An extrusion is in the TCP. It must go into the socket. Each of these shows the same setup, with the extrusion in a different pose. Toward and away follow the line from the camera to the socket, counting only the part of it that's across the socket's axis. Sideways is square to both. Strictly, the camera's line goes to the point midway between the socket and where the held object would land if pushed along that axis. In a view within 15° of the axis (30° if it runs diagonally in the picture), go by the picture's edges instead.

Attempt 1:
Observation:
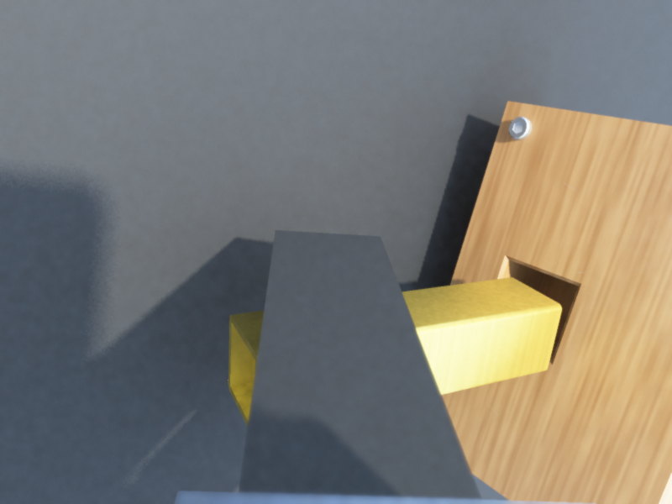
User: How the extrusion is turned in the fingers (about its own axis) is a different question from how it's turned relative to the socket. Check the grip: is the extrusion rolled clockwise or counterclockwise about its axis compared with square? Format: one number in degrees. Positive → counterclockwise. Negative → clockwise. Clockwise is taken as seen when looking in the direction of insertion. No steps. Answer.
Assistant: 0
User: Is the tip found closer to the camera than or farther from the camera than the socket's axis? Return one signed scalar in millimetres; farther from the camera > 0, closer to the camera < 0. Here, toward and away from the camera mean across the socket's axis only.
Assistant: -2
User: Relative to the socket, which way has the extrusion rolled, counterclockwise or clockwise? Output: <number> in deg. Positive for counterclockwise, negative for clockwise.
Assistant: -2
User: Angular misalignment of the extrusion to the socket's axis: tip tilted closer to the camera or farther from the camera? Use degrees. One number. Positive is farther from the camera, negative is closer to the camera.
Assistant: -19
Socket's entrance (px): [527, 308]
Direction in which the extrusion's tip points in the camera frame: [0.90, -0.08, 0.42]

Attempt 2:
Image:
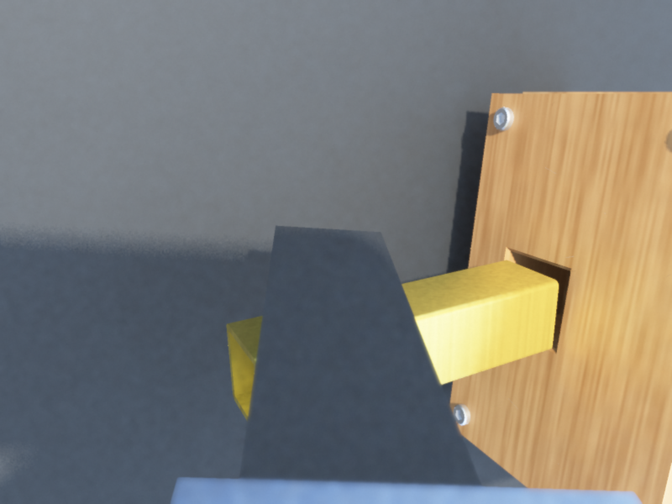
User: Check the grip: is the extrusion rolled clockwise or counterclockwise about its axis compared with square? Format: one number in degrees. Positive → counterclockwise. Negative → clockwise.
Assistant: +4
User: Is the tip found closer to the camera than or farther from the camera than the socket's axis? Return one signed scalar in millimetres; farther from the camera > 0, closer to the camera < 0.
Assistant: -2
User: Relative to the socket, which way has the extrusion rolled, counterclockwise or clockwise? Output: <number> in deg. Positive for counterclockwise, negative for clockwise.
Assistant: -2
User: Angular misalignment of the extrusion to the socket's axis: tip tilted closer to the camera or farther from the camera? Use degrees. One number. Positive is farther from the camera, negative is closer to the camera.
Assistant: -3
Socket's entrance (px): [530, 298]
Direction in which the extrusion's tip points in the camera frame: [0.90, -0.16, 0.41]

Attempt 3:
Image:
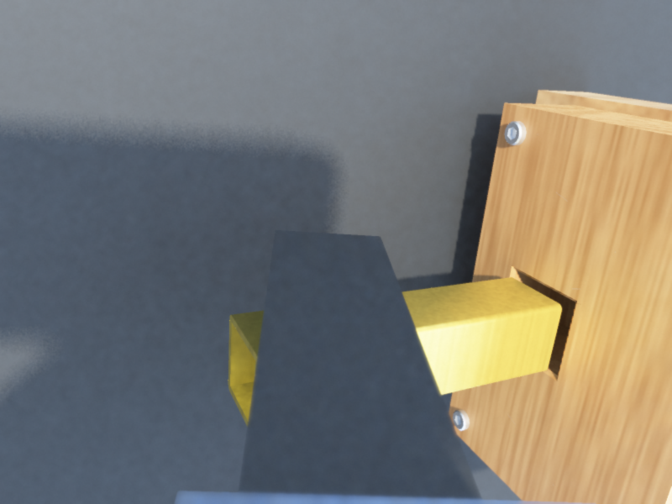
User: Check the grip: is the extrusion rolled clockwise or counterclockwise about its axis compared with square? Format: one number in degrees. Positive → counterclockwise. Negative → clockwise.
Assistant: 0
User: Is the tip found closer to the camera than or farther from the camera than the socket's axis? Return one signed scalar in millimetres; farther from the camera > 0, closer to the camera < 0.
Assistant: 0
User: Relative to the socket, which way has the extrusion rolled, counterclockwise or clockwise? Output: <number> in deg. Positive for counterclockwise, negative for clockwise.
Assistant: 0
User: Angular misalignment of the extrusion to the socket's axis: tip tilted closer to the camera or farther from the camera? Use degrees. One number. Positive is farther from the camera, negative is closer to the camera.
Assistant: 0
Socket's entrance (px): [533, 321]
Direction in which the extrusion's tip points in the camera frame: [0.90, -0.08, 0.42]

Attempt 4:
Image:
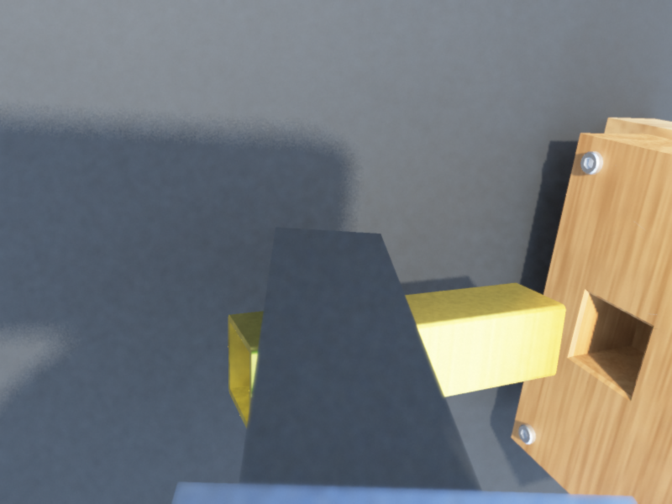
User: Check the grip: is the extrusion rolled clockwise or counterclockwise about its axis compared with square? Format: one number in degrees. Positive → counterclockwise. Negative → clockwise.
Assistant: +6
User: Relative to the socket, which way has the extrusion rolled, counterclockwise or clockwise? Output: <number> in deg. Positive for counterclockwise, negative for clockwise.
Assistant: +6
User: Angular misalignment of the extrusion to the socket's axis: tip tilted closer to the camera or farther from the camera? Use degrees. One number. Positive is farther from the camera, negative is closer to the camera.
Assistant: 0
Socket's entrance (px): [606, 343]
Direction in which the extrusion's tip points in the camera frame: [0.92, -0.06, 0.39]

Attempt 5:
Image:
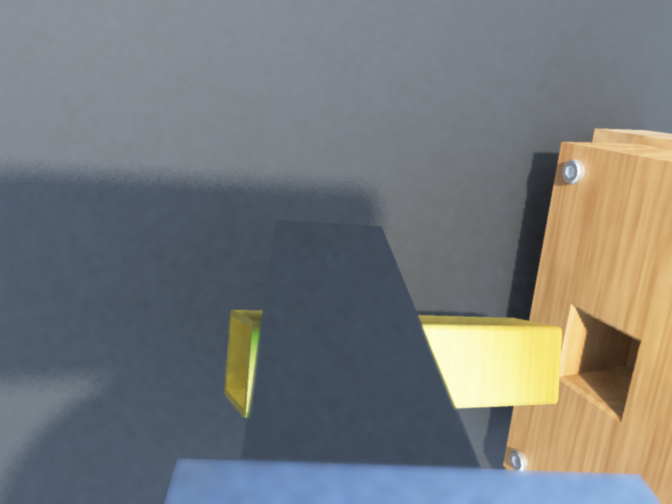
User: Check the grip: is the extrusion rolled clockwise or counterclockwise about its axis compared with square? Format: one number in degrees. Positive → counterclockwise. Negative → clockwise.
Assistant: +20
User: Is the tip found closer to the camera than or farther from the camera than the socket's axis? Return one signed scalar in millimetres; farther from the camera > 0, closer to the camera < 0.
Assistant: +3
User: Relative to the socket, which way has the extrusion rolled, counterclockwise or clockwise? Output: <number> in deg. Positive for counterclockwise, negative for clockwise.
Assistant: +16
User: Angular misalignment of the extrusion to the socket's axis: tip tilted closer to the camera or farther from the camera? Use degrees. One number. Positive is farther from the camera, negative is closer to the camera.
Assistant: +3
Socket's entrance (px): [594, 360]
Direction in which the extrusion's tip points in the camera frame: [0.92, 0.07, 0.38]

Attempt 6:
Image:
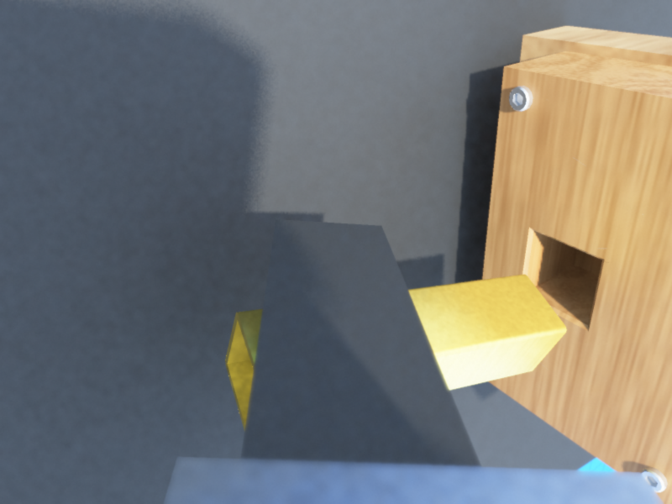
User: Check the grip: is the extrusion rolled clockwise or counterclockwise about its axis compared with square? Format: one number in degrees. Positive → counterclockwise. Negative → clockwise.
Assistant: -25
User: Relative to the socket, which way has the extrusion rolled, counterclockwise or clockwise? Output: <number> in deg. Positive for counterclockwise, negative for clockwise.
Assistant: -21
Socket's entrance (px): [558, 278]
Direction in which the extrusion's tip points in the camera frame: [0.90, -0.08, 0.42]

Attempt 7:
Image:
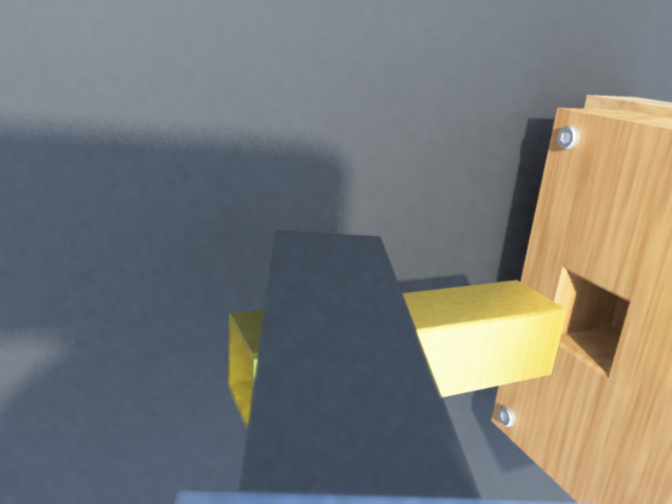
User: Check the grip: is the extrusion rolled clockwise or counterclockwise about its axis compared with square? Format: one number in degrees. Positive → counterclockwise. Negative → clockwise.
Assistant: 0
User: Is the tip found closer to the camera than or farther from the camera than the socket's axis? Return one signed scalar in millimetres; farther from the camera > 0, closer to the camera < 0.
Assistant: 0
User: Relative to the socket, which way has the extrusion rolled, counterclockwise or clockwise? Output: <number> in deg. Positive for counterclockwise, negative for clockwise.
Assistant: 0
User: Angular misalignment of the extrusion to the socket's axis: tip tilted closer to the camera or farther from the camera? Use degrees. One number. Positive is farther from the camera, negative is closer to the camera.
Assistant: 0
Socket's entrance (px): [584, 320]
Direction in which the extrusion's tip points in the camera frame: [0.92, -0.07, 0.40]

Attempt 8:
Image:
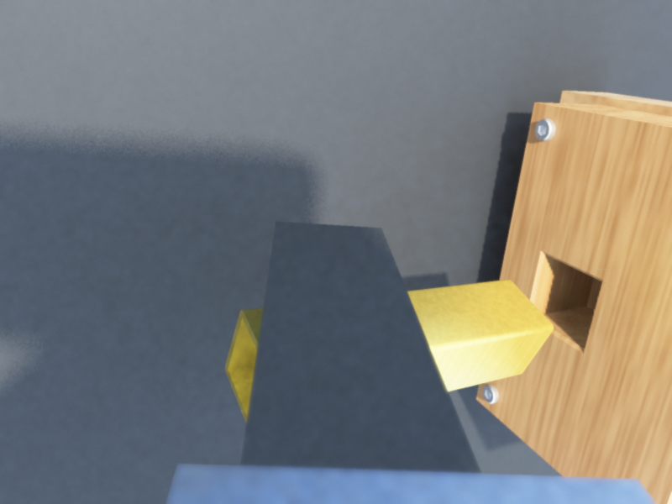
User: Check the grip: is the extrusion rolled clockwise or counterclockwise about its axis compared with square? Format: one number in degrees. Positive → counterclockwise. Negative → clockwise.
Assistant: -19
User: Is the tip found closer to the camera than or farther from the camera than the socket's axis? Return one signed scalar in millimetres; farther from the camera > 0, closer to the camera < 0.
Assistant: -2
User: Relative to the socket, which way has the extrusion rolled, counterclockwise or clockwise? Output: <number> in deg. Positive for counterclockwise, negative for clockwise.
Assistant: -19
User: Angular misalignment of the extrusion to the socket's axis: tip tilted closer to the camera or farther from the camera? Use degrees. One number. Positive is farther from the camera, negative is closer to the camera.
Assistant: +6
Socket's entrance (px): [561, 300]
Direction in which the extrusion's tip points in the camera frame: [0.86, -0.05, 0.51]
